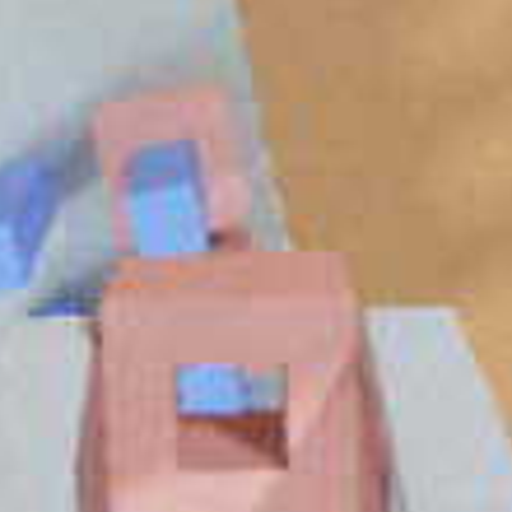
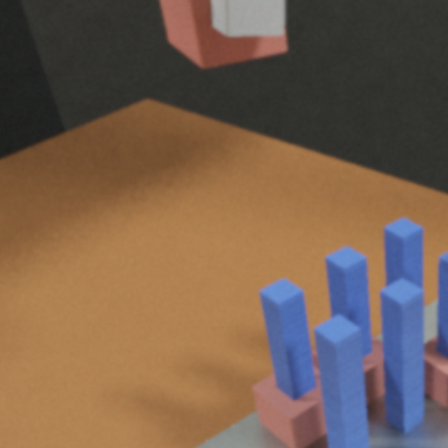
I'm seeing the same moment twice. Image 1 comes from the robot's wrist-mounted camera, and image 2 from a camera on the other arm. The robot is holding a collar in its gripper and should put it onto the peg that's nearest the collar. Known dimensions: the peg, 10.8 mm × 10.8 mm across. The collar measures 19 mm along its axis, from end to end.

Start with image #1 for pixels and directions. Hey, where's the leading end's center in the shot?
(230, 362)

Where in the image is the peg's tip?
(165, 224)

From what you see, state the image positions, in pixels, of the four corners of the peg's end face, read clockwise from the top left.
(124, 198), (192, 183), (207, 249), (140, 264)

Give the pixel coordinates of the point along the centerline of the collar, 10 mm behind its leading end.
(231, 391)

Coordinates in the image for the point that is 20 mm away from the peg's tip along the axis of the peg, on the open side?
(163, 252)

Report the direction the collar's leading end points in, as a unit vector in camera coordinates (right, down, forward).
[-0.07, -0.16, 0.98]

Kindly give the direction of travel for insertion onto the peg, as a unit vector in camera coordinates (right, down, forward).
[-0.07, -0.16, 0.98]

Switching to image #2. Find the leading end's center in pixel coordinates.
(227, 46)

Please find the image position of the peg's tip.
(281, 290)

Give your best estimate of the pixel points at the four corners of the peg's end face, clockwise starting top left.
(259, 290), (284, 278), (303, 290), (278, 304)

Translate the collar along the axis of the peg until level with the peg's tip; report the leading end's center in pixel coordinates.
(268, 279)

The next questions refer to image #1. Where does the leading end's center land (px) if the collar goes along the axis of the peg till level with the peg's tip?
(221, 217)

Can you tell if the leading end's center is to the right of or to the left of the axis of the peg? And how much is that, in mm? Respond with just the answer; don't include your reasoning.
8.7 mm right

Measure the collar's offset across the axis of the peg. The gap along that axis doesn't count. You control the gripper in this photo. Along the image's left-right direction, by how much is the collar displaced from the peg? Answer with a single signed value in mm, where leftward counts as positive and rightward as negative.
-8.7 mm

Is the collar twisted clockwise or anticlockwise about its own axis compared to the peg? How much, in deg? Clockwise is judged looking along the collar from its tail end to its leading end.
11° clockwise

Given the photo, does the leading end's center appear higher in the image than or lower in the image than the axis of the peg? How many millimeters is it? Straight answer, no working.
0.9 mm higher
